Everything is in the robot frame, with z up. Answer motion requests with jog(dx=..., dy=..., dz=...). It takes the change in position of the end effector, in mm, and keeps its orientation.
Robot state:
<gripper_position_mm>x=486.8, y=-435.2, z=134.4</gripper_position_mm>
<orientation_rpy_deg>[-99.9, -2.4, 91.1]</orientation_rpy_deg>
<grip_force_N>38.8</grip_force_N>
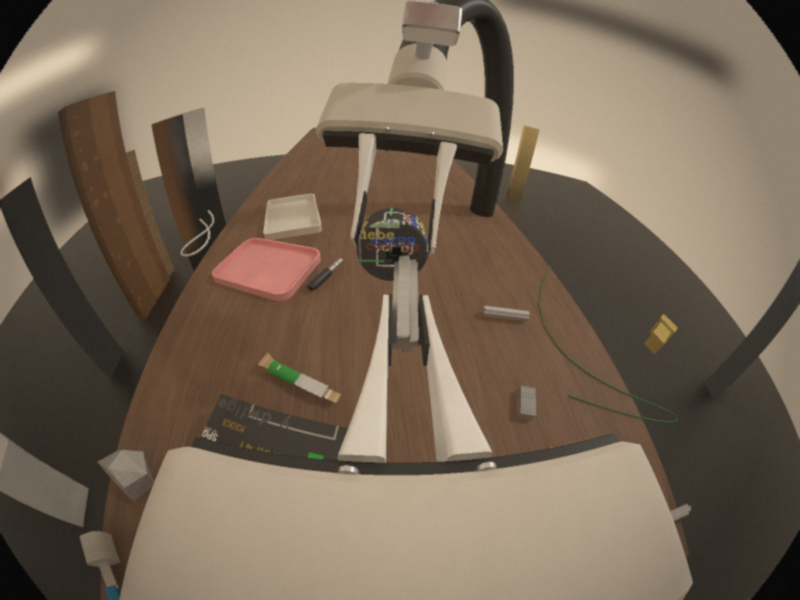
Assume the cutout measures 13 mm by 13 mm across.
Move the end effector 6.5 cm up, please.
jog(dx=0.0, dy=0.0, dz=65.0)
